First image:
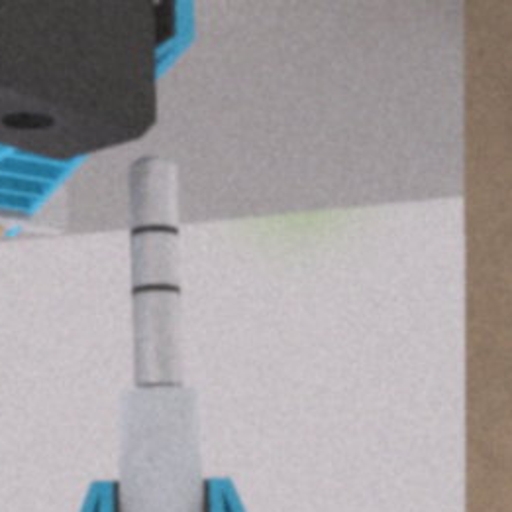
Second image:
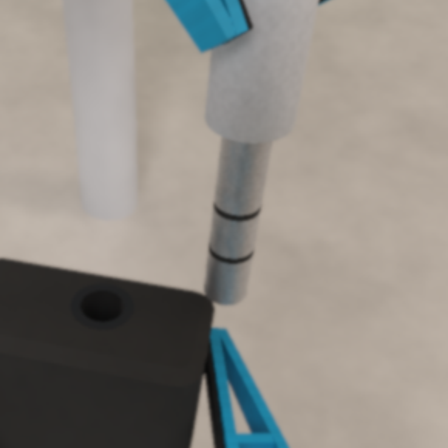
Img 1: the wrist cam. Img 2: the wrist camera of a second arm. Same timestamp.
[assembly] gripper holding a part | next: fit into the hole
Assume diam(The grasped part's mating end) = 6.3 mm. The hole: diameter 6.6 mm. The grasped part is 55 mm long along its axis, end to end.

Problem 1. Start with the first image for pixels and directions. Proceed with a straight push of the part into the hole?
Not yet. Tilt the part's tail end 2.3 degrees to the far side, pivoting on its tip. Shift the part 15.5 mm left and 9.7 mm to the near side. Then guide it straight in.

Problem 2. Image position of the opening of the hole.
(27, 121)

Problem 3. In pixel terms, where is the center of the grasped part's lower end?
(152, 161)

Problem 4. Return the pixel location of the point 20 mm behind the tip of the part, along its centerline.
(156, 315)

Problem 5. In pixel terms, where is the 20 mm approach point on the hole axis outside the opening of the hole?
(32, 289)

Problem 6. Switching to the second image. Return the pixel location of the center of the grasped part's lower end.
(224, 295)

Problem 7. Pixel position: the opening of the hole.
(102, 306)

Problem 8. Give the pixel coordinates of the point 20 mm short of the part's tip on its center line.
(240, 185)

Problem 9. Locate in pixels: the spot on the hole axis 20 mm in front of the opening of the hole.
(104, 202)

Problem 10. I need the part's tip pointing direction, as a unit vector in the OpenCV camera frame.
[0.03, 0.69, 0.73]

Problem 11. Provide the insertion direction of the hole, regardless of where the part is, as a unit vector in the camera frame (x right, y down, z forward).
[0.01, 0.66, 0.75]

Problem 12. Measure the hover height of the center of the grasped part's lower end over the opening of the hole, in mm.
2.1 mm

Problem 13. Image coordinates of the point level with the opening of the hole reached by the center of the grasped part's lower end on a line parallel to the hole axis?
(222, 304)

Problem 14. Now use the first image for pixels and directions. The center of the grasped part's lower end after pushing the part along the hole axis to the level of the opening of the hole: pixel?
(152, 144)

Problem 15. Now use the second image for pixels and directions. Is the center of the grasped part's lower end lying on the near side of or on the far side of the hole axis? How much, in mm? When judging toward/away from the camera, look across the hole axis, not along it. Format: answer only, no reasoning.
Far side, 2.7 mm

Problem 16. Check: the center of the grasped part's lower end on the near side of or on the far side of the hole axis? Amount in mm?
Far side, 2.7 mm

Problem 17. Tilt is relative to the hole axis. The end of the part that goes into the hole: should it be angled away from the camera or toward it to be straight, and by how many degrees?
Away from the camera, 1.8°
